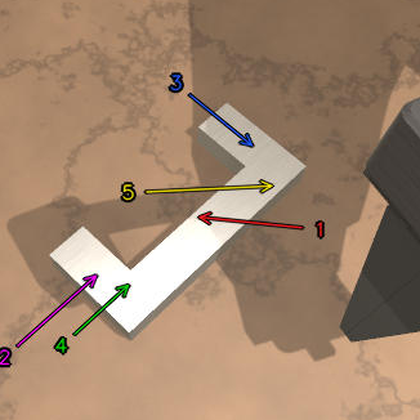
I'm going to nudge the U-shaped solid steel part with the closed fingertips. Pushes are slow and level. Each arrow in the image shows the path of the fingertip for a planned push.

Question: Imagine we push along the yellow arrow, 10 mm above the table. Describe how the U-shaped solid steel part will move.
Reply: It slides, and turns clockwise by about 15° (seen from above).
